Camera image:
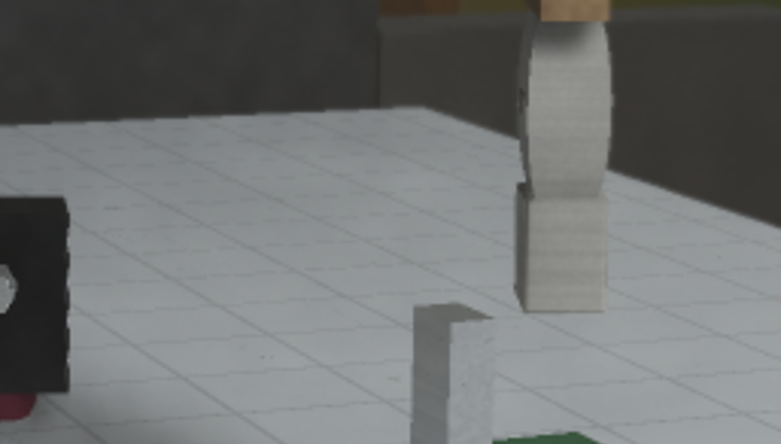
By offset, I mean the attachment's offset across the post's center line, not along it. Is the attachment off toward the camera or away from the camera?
away from the camera
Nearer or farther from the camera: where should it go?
nearer
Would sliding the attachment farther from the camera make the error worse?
Yes
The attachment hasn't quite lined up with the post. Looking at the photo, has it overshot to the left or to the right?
It has overshot to the right.
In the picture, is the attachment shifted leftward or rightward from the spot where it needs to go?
It's shifted rightward.
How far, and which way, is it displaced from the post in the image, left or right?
14.3 mm right
